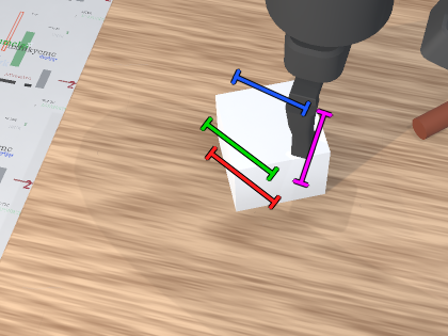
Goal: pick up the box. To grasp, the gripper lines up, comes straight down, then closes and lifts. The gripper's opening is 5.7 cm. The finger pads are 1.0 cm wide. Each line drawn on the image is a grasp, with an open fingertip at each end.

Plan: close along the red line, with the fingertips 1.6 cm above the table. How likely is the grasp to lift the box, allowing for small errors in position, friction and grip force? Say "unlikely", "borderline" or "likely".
unlikely
